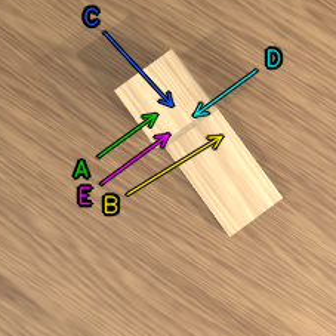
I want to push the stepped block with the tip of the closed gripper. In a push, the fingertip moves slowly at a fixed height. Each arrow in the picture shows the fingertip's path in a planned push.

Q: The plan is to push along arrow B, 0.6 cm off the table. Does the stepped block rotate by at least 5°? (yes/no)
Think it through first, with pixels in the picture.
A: The push goes from [127, 194] to [221, 136].
In the picture, it goes mostly right.
The center of mass is at [185, 121].
The push's line passes below the center of mass.
Pushing right, below the center of mass, turns it counterclockwise.
Answer: yes
